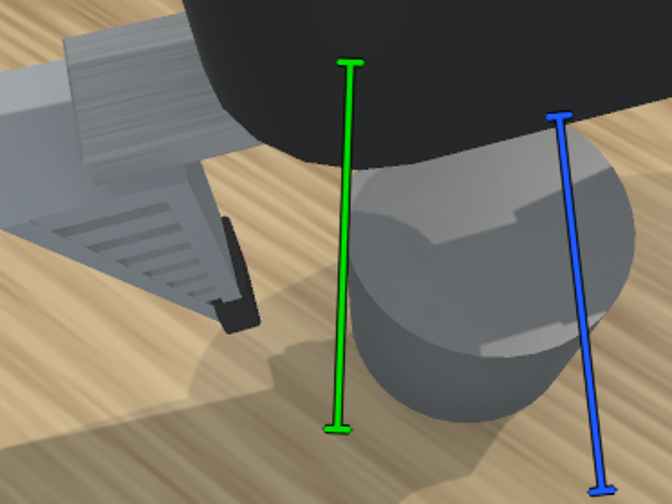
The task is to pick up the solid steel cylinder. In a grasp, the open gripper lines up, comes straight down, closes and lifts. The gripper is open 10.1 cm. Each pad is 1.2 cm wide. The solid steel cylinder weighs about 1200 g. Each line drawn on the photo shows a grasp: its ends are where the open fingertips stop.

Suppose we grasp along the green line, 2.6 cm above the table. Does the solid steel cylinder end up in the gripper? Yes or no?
No
